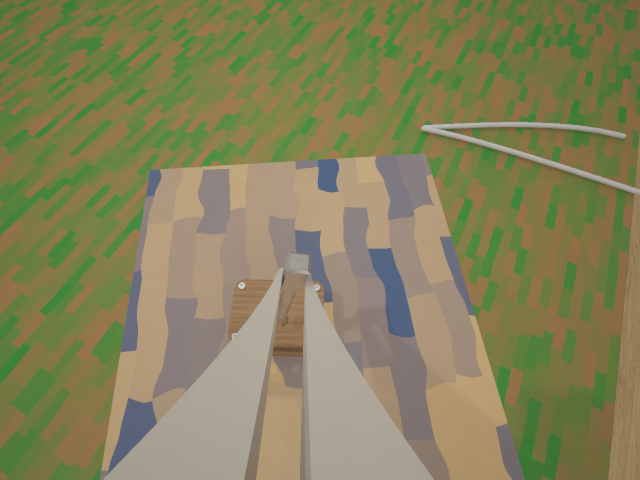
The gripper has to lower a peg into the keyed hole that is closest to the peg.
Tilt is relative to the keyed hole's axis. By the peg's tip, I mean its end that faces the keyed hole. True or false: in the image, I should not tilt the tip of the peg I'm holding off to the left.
True
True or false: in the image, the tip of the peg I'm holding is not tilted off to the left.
False
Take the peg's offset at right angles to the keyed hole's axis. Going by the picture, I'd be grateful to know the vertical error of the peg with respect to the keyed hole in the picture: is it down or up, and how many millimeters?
Down, 4 mm
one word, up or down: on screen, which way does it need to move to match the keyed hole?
up
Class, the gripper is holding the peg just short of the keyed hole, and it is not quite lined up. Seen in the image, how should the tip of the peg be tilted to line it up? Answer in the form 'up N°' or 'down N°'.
up 3°
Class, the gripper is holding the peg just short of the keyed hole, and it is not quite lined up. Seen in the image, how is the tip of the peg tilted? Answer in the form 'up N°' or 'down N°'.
down 3°
